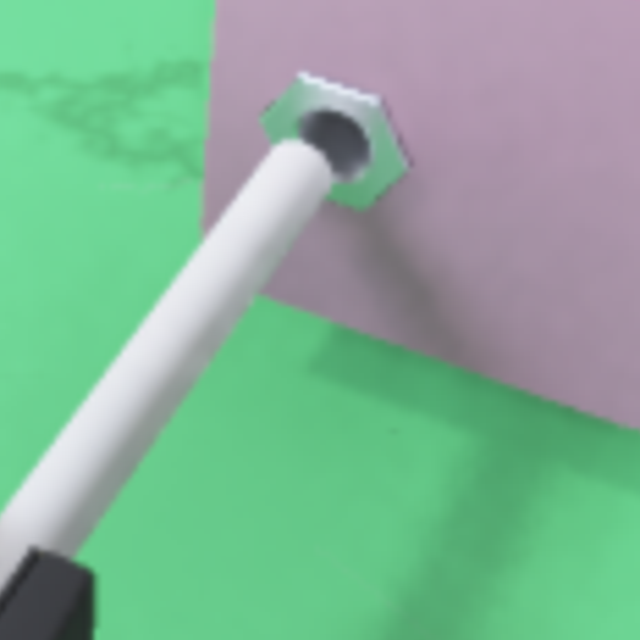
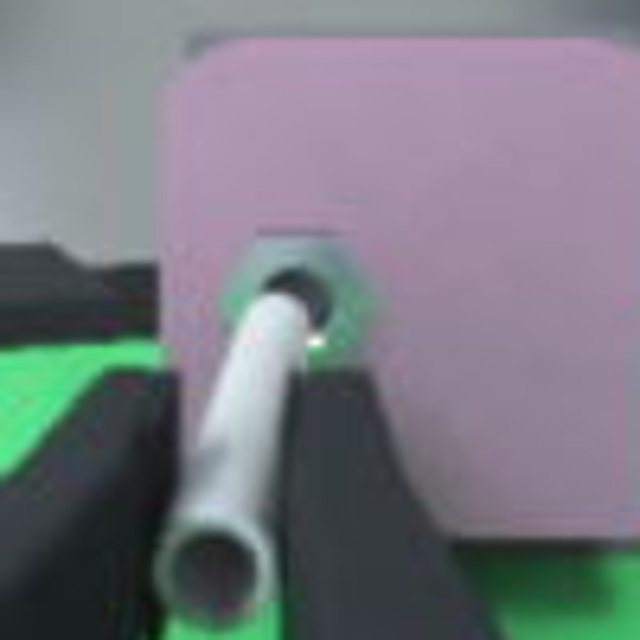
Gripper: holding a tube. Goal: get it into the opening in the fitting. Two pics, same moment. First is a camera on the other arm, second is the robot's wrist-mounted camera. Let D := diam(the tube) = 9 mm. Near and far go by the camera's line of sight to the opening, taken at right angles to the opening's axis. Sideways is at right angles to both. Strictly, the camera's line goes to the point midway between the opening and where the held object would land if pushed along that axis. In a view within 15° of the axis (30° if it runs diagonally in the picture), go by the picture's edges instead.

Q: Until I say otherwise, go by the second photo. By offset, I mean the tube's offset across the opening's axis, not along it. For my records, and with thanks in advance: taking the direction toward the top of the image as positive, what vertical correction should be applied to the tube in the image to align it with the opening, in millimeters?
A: +2.3 mm
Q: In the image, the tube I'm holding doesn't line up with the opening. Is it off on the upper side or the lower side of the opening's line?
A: lower
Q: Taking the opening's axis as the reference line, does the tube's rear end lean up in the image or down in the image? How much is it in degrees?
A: Up, 1 degree
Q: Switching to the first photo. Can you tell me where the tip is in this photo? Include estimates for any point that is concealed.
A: [300, 171]
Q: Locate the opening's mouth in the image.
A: [332, 145]
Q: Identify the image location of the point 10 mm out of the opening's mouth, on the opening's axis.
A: [301, 189]
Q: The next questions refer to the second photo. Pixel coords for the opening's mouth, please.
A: [296, 306]
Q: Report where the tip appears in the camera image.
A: [276, 329]
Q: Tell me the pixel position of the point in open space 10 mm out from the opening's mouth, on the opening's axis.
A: [293, 320]
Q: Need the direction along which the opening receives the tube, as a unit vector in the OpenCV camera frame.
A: [0.06, 0.02, 1.00]
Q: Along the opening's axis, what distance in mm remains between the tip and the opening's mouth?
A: 4.1 mm
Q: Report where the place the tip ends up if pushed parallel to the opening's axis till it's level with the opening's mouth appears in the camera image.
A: [277, 323]
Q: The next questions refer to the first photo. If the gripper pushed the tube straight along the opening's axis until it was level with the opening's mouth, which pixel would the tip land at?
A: [312, 153]
